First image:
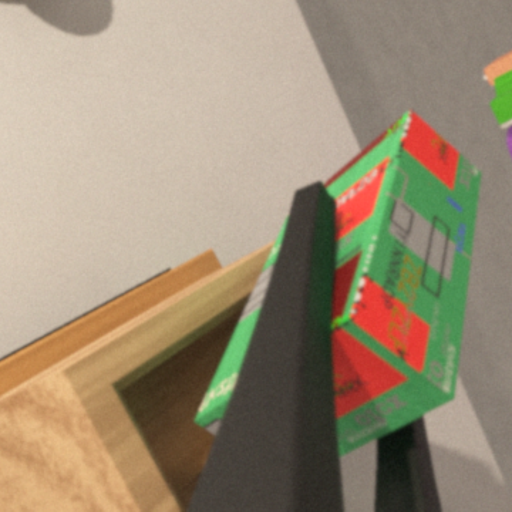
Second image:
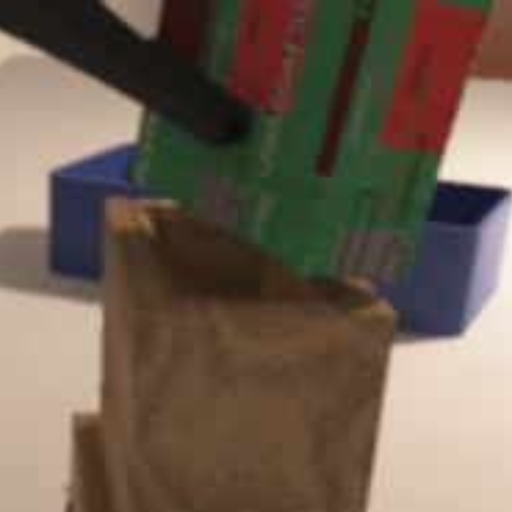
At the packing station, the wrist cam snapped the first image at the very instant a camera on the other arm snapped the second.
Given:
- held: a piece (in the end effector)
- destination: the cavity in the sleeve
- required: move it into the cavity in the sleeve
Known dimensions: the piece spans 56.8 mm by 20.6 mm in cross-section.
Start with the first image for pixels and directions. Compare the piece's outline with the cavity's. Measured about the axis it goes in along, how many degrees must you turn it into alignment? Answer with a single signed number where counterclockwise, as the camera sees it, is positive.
-24 degrees
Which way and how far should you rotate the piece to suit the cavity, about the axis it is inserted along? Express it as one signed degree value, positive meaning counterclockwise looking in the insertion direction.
-24°
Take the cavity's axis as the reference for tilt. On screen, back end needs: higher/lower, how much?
Lower, 9°
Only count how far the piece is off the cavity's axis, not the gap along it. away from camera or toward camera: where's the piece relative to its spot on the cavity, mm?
away from camera, 3.5 mm
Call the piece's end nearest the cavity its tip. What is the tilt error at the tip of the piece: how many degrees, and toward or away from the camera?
2° away from the camera
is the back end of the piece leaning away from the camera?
no
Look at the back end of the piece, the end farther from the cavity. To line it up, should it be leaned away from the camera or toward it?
Away
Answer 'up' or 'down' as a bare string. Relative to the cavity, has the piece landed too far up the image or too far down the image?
up
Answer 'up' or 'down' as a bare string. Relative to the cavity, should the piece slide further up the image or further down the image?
down
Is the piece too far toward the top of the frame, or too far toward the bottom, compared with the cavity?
Too far toward the top
